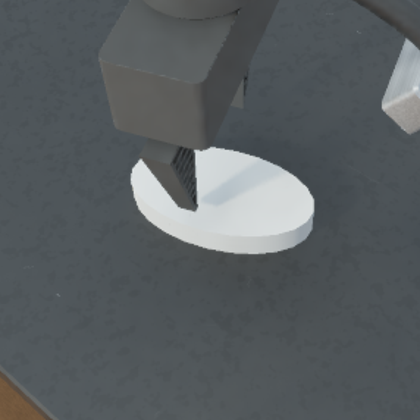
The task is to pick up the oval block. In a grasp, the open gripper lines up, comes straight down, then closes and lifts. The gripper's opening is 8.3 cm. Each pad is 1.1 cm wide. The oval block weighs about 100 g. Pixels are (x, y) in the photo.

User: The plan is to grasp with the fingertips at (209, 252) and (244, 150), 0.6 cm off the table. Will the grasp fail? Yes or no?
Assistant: No
